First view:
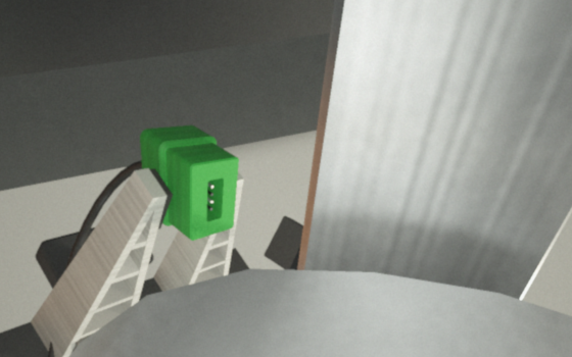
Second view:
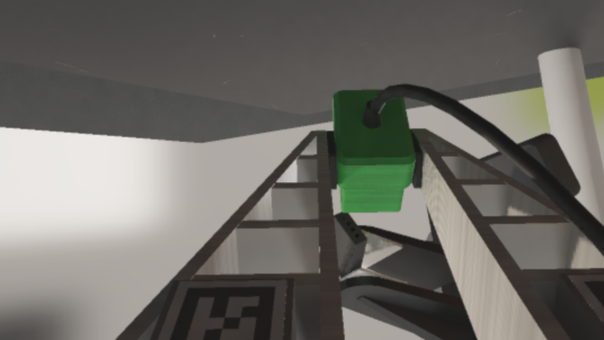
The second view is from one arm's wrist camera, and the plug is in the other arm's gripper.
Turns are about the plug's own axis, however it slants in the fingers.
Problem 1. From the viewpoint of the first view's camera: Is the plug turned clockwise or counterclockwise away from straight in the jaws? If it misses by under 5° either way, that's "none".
clockwise
